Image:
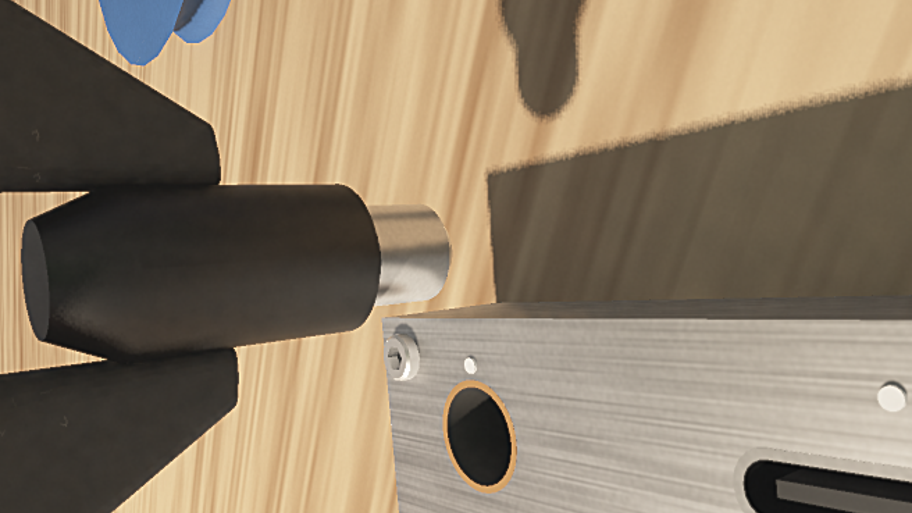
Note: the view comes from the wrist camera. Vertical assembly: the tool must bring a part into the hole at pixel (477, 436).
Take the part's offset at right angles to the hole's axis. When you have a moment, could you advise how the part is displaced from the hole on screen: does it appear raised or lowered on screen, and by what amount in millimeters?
Raised, 24.7 mm
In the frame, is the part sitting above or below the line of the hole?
Above
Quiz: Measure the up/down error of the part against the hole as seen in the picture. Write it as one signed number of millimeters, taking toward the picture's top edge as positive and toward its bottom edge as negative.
+24.7 mm
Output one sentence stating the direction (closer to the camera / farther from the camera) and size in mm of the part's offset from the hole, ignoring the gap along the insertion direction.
The part is 1.9 mm farther from the camera.
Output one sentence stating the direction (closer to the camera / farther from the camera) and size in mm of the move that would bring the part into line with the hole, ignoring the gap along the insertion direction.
Move it 1.9 mm closer to the camera.
